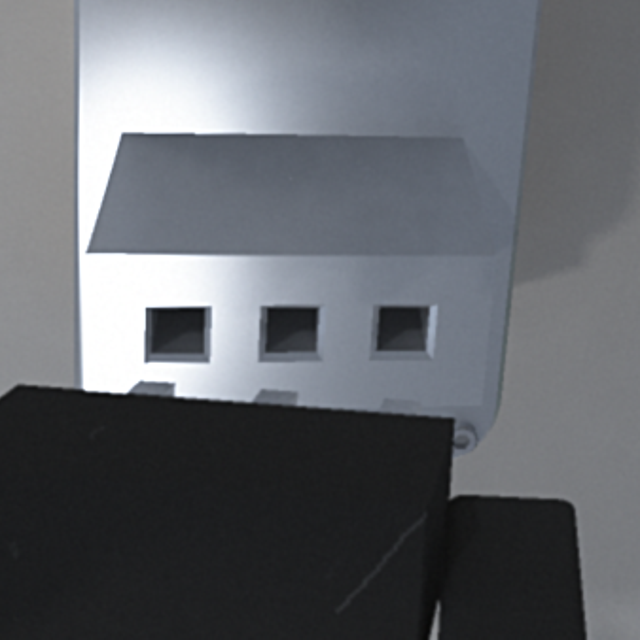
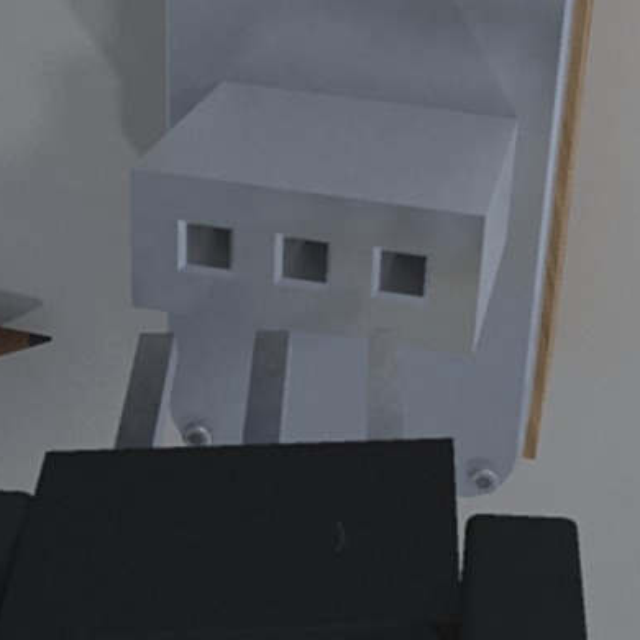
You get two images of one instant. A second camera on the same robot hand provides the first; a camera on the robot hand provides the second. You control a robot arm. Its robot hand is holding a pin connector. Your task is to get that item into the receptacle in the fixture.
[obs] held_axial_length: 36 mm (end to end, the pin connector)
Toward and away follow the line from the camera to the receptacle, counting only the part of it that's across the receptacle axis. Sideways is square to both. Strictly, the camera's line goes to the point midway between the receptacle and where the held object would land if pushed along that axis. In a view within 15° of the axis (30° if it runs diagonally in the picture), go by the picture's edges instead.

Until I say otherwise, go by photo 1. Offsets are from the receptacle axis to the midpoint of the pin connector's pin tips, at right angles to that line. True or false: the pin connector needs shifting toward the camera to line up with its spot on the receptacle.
False
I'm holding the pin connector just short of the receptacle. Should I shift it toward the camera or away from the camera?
I should shift it away from the camera.
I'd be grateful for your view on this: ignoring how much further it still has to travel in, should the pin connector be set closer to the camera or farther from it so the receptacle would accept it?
farther
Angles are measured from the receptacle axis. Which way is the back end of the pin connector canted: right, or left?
It's canted left.
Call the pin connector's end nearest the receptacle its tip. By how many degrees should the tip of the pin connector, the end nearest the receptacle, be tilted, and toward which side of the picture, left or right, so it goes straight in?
12° to the left
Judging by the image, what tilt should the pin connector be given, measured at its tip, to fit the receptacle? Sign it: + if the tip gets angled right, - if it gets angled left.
-12°
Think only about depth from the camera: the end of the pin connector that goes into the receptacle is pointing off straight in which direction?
Away from the camera
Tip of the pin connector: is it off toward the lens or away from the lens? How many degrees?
Away from the lens, 17°
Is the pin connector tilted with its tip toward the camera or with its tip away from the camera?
It's tilted 17° with its tip away from the camera.
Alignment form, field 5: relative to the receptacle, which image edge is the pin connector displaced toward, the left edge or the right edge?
Left edge
